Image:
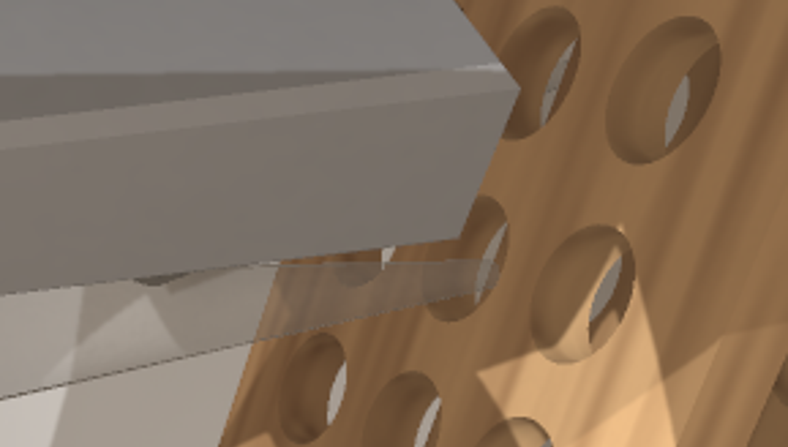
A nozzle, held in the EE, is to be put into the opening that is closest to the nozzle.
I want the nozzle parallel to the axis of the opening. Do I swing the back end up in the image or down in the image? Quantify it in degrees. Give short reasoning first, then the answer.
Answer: Leading end at x=491, y=273
30 mm back along its center line: x=121, y=320
If it were straight, that would be at x=148, y=199
The difference has a component of 125.1 px down in the image
At about 13.61 px/mm, that's 125.1 / 13.61 = 9.2 mm
Its back end leans asin(9.2 / 30) = 18° that way, so its leading end points up in the image
Answer: 18 degrees up
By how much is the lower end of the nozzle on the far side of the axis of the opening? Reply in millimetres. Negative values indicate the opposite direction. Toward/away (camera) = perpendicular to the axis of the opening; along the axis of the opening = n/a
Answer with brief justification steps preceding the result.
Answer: Leading end at x=491, y=273, opening at x=580, y=294
Gap along the axis ≈ 10.3 mm
Pushed straight in, it lands at x=602, y=297
Its miss has a component of 21.8 px towards the camera
Scale that way ≈ 8.52 px/mm
Offset = 21.8 / 8.52 = 2.6 mm
Answer: -2.6
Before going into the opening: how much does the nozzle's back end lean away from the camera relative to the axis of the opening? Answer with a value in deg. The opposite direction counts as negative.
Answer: 4
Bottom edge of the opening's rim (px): x=556, y=363
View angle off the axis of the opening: 52 degrees
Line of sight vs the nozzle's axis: 60 degrees
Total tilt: 18 degrees
